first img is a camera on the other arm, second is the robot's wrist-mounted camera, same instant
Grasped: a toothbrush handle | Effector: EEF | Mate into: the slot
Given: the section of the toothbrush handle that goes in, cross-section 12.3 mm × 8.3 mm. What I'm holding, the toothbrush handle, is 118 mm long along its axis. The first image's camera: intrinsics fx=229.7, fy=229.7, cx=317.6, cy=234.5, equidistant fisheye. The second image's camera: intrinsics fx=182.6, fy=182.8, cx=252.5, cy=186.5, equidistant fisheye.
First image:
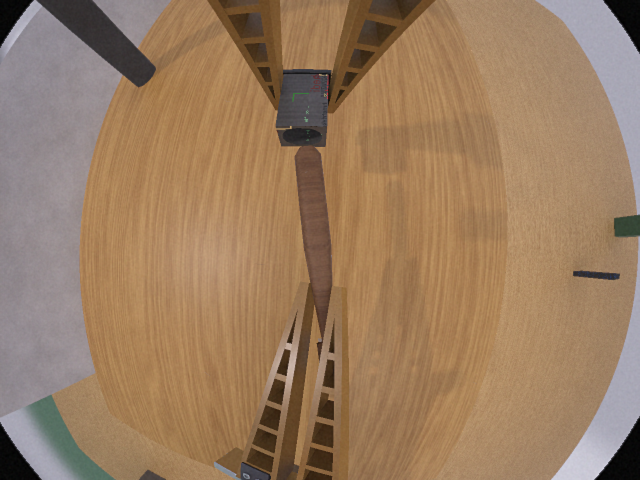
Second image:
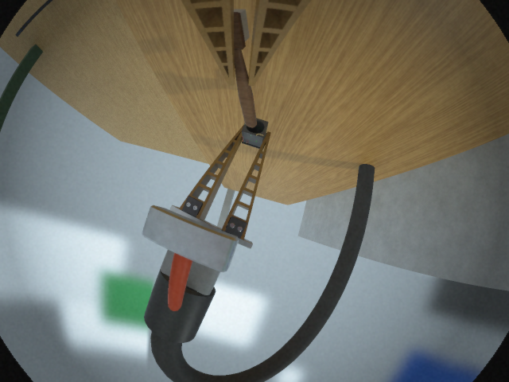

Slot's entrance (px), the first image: (302, 136)
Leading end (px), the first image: (306, 147)
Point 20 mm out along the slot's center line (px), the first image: (299, 173)
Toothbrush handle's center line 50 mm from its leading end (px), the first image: (318, 256)
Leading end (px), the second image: (251, 125)
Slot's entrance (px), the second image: (255, 126)
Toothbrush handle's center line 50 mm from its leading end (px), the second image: (244, 91)
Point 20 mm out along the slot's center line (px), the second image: (255, 118)
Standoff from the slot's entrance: 9 mm
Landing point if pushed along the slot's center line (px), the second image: (251, 128)
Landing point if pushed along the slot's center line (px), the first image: (307, 132)
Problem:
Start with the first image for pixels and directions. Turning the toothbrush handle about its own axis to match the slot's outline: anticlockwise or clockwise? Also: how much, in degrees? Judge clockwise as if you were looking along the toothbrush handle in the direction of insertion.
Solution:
Anticlockwise, 2.8 deg
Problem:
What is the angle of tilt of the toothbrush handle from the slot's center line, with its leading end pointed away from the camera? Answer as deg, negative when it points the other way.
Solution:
-6.9
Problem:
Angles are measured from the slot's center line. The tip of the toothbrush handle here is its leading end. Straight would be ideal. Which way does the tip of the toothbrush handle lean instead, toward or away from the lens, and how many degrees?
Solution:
Toward the lens, 6.9°
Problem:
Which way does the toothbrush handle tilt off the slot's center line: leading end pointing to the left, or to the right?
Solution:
Left
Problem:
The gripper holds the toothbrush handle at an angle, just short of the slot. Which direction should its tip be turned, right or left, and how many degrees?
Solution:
Right, 9.1 degrees
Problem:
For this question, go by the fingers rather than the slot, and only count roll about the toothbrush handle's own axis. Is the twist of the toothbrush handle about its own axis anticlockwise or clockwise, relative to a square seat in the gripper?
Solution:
Clockwise
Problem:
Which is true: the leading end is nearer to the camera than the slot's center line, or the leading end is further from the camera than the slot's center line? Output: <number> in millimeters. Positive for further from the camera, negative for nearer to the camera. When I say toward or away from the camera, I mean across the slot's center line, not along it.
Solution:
-4
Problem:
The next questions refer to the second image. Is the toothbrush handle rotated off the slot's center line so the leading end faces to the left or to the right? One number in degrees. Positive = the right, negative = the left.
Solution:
5.7
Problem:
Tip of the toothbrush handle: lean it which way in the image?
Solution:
Left
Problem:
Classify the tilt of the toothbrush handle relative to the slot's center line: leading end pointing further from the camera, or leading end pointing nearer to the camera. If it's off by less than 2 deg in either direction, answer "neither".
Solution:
Nearer
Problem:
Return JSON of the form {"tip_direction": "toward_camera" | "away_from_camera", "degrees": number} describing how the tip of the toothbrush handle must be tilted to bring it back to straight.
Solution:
{"tip_direction": "away_from_camera", "degrees": 9.8}
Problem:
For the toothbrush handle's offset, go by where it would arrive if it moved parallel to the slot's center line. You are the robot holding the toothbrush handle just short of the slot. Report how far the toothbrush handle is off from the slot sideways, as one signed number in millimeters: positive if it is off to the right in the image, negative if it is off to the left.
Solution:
-4 mm
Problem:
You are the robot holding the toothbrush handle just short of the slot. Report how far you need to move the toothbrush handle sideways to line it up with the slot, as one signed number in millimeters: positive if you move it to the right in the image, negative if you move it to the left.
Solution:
+4 mm
